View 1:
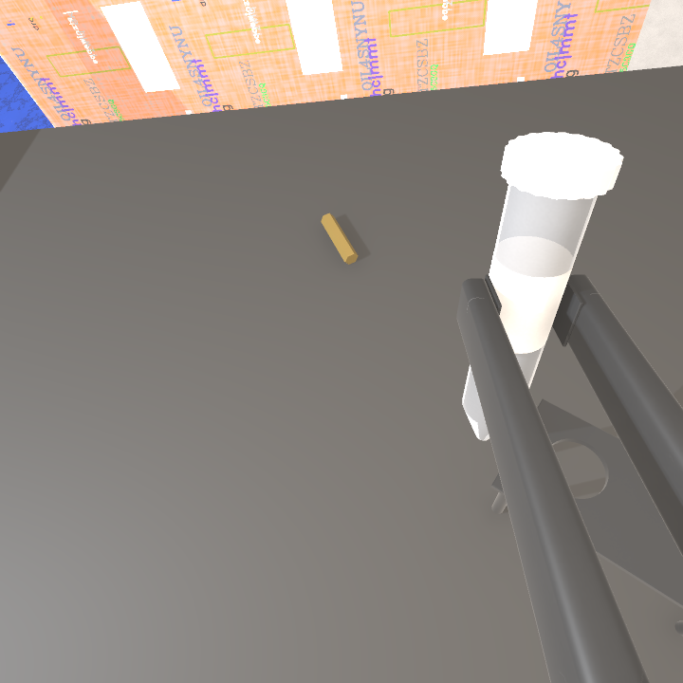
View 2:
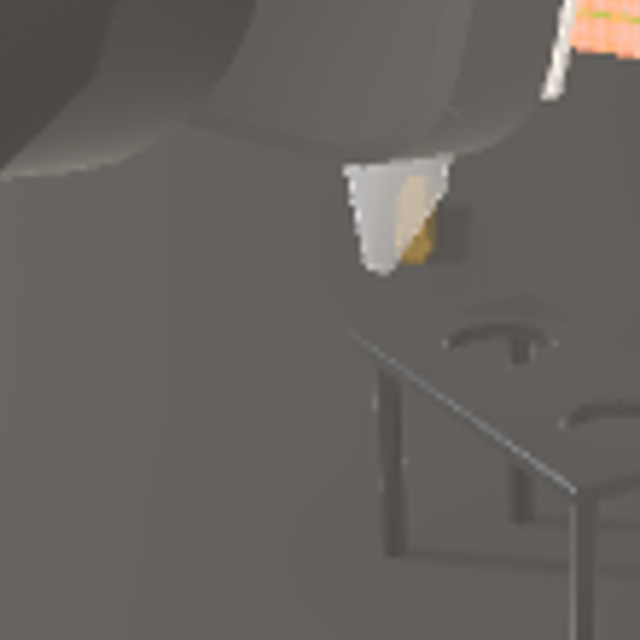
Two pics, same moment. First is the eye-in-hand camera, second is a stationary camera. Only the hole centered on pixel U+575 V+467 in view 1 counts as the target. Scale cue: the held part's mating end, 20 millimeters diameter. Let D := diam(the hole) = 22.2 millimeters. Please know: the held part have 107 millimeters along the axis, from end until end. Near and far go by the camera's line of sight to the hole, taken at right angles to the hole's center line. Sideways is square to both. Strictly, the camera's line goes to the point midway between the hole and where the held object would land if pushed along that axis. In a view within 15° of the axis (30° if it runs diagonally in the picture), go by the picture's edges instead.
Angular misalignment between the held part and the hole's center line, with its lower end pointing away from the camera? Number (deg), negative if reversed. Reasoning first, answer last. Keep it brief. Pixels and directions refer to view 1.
Lower end at (482, 435)
50 mm back along its center line: (510, 337)
If it were straight, that would be at (498, 376)
The difference has a component of 43.8 px away from the camera
At about 2.97 px/mm, that's 43.8 / 2.97 = 14.7 mm
Its top leans asin(14.7 / 50) = 17° that way, so its lower end points toward the camera
Answer: -17
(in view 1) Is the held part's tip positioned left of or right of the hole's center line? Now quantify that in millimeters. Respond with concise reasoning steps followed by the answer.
Lower end at (482, 435), hole at (575, 467)
Gap along the axis ≈ 6.9 mm
Pushed straight in, it lands at (481, 441)
Its miss has a component of 95.4 px left
Scale that way ≈ 2.91 px/mm
Offset = 95.4 / 2.91 = 32.8 mm
Answer: 32.8 mm left
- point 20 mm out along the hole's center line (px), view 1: (590, 450)
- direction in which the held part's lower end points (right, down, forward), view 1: [0.03, 0.74, 0.68]
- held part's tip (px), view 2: (377, 270)
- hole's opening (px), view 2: (499, 344)
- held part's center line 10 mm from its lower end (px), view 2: (387, 221)
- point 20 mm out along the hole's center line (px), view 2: (497, 247)
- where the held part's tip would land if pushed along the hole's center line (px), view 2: (378, 302)
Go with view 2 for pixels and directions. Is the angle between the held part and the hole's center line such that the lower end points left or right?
left
